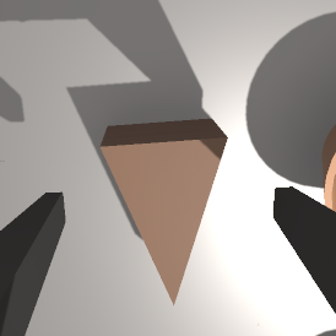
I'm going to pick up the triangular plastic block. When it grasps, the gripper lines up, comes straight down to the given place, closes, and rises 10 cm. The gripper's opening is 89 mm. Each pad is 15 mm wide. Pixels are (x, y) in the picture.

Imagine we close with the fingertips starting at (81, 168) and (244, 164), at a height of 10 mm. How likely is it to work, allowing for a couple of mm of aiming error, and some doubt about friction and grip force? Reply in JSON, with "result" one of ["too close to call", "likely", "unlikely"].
{"result": "likely"}
